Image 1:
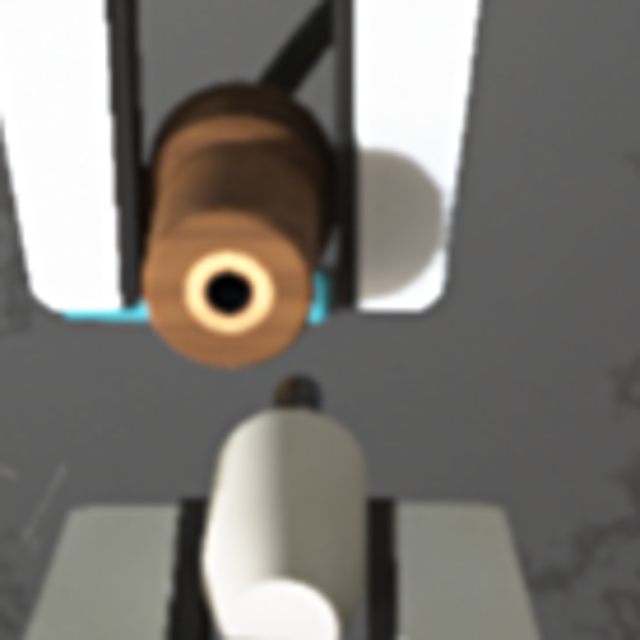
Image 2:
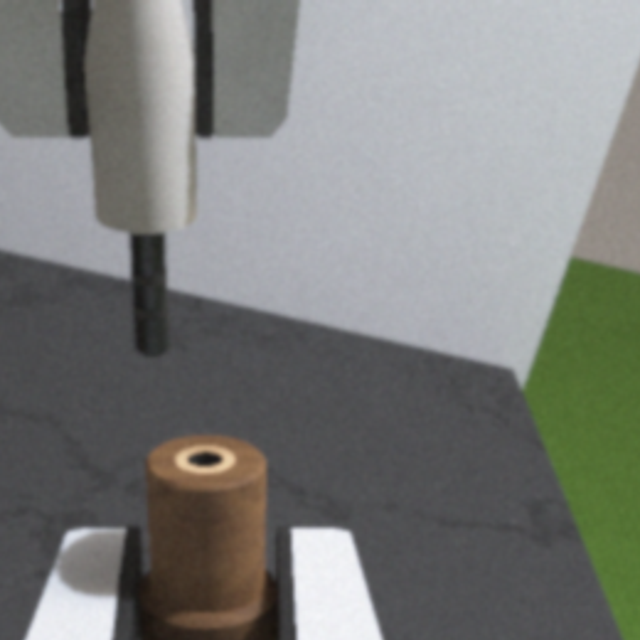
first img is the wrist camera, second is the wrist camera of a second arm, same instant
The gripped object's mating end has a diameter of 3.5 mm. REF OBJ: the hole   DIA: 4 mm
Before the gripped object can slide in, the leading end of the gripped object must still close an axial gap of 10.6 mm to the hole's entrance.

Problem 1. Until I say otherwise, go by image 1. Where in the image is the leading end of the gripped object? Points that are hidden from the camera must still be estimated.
(298, 395)

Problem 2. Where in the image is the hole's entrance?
(228, 292)

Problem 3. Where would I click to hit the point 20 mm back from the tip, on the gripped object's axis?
(289, 517)

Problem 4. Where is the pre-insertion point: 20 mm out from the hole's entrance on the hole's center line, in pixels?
(214, 416)

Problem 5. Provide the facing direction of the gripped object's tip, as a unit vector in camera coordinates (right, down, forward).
[-0.01, -0.45, 0.89]

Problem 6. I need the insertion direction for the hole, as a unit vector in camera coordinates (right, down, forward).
[-0.02, -0.51, 0.86]

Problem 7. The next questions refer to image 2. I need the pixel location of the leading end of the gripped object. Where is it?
(152, 351)

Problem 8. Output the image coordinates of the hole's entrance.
(205, 459)

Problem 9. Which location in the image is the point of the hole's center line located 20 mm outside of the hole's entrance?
(201, 270)

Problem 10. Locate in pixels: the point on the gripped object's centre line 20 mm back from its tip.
(143, 150)

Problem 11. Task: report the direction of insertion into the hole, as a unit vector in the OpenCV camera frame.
[0.00, 0.84, 0.54]

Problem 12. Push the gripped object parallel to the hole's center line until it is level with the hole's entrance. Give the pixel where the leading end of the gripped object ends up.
(156, 446)

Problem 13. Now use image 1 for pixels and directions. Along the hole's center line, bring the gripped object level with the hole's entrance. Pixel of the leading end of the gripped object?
(301, 331)

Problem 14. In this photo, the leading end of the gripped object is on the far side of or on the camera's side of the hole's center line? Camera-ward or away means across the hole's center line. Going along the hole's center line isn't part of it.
far side

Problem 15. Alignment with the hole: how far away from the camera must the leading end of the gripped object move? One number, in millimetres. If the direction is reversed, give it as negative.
-2.6

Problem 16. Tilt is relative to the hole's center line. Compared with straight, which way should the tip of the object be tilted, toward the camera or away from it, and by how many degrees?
Toward the camera, 4°
